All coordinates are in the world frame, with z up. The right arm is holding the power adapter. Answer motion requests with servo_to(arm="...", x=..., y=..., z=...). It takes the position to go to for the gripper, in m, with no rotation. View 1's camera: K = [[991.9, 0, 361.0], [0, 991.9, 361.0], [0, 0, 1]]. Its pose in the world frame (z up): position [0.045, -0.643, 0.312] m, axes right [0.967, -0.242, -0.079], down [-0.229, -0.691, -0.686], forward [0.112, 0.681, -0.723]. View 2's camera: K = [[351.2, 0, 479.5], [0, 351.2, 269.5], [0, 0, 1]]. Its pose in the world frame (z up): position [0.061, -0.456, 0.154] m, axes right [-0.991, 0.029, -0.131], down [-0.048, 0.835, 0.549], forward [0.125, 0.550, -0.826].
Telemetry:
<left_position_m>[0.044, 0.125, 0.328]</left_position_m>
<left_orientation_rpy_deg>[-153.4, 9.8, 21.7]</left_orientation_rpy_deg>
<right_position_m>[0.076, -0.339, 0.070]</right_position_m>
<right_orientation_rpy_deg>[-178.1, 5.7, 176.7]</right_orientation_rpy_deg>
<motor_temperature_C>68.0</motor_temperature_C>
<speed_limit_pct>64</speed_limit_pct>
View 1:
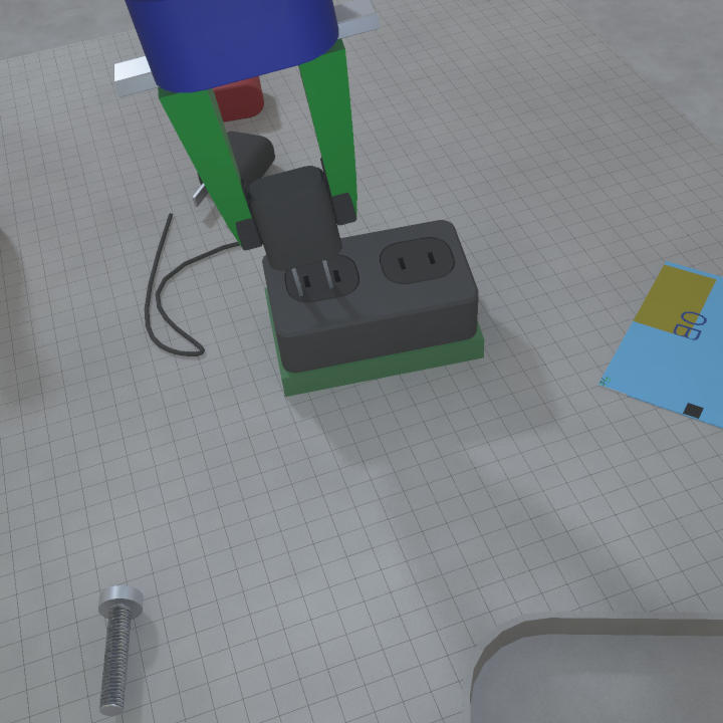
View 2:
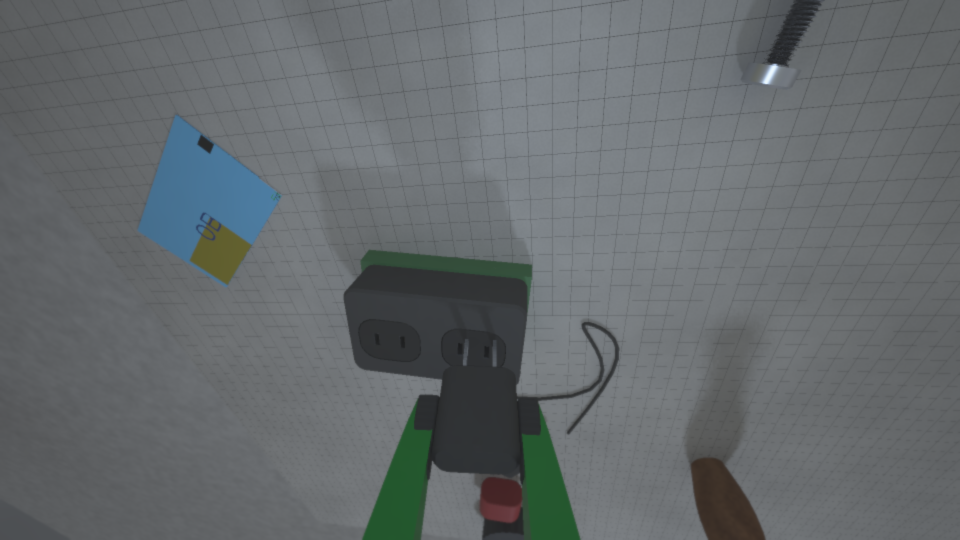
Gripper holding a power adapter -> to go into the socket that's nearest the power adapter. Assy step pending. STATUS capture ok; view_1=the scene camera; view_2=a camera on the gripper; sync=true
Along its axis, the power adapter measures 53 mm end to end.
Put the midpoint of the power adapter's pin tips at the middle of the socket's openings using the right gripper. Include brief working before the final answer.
Now at [0.076, -0.339, 0.070]
Move by [0.004, 0.006, -0.001]
x: 0.076 + 0.004 = 0.080
y: -0.339 + 0.006 = -0.333
z: 0.070 - 0.001 = 0.069
So: servo_to(arm="right", x=0.080, y=-0.333, z=0.069)
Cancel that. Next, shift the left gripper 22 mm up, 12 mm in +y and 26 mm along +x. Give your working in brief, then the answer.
Now at [0.044, 0.125, 0.328]
Move by [0.026, 0.012, 0.022]
x: 0.044 + 0.026 = 0.070
y: 0.125 + 0.012 = 0.137
z: 0.328 + 0.022 = 0.350
So: servo_to(arm="left", x=0.070, y=0.137, z=0.350)
